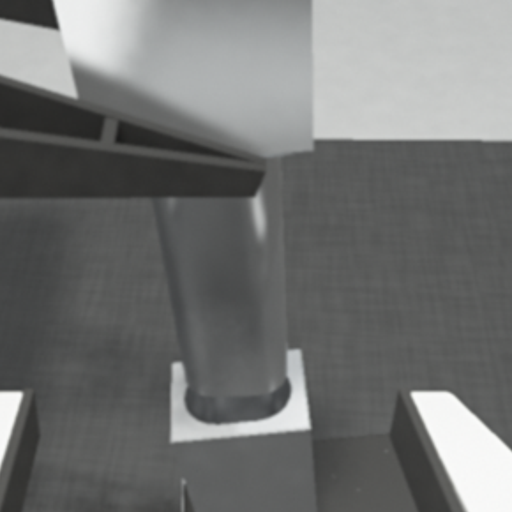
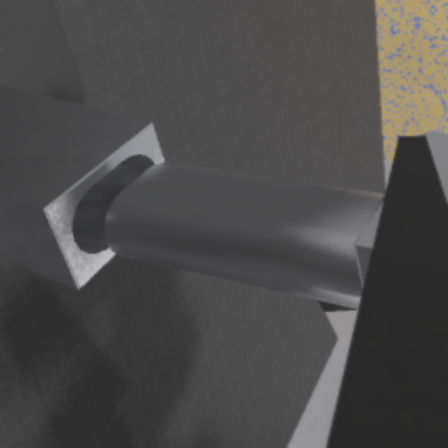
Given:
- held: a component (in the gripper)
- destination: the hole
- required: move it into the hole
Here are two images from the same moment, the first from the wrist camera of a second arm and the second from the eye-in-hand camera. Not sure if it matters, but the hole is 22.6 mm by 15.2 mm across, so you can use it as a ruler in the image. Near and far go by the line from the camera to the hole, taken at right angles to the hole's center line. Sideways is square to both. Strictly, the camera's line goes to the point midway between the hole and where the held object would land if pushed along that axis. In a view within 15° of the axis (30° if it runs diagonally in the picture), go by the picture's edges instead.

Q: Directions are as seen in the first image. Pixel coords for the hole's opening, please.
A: x=237, y=393

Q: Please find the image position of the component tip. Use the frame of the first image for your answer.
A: x=235, y=371

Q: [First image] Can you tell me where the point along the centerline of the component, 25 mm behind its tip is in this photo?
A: x=224, y=272

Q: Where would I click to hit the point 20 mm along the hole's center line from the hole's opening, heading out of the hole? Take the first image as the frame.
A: x=224, y=329

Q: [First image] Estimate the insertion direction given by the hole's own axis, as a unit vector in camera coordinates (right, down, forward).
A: [0.18, 0.60, 0.78]

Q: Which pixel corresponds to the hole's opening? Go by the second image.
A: x=118, y=202

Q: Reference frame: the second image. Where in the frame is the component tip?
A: x=145, y=207

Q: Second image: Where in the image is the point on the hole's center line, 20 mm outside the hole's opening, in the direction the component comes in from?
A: x=197, y=227

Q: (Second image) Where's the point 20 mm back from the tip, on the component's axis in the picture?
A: x=227, y=222

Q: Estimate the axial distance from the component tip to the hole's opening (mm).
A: 6.8

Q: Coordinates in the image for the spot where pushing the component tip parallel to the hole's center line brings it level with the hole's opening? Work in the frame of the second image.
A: x=119, y=199

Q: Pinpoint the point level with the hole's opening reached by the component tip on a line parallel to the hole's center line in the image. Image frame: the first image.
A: x=239, y=391

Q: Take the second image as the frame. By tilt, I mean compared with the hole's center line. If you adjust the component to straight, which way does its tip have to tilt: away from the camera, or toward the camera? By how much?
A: Toward the camera, 3 degrees

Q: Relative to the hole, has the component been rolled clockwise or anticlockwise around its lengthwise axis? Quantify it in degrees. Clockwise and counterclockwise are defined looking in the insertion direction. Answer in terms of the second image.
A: 3° clockwise

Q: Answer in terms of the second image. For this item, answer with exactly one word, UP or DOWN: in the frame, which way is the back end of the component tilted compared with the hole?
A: UP

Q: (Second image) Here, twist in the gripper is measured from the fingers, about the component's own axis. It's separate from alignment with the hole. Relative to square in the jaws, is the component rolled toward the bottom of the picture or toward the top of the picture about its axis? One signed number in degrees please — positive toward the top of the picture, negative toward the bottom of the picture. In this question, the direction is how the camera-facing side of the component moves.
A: 0

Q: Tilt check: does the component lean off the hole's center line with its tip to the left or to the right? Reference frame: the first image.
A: left
